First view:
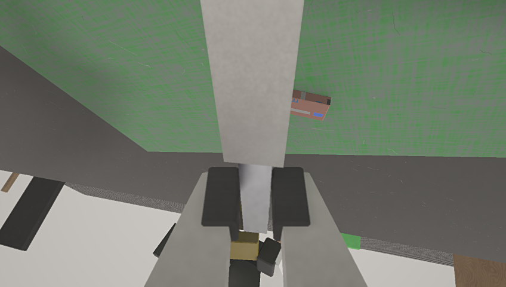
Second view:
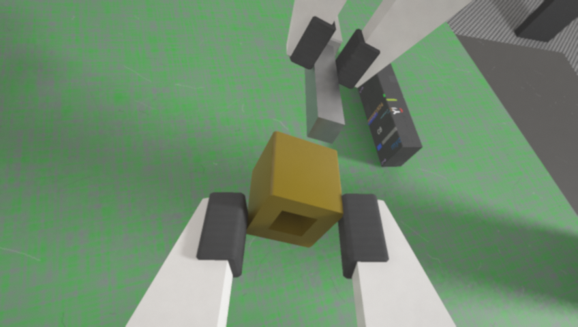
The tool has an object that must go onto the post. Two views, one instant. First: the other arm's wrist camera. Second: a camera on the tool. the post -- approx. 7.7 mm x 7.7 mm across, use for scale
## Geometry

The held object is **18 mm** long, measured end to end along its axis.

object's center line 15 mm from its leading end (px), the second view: [292, 211]
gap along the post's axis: 10.0 mm
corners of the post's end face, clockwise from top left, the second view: [318, 116], [344, 124], [332, 143], [306, 137]
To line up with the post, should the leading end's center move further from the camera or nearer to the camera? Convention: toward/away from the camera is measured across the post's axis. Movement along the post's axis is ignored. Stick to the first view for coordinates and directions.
nearer
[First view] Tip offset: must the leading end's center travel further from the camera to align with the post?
no
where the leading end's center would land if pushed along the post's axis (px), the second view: [293, 134]
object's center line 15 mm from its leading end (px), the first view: [239, 236]
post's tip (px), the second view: [325, 130]
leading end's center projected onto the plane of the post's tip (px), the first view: [236, 207]
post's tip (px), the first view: [256, 221]
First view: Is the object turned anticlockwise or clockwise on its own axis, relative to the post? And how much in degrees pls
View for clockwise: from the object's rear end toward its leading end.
clockwise, 4 degrees
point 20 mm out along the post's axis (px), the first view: [256, 243]
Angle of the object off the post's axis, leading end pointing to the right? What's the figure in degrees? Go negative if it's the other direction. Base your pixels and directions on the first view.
0
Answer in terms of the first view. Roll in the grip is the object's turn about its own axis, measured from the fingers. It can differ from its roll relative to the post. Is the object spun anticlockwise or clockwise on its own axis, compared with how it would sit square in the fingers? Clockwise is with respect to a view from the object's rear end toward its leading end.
clockwise
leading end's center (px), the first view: [237, 220]
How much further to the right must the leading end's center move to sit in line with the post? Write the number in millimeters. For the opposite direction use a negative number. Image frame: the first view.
6.8
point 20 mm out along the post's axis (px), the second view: [330, 190]
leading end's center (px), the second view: [293, 161]
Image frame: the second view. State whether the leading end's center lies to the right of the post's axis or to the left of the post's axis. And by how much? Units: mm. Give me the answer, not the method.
left, 8.8 mm
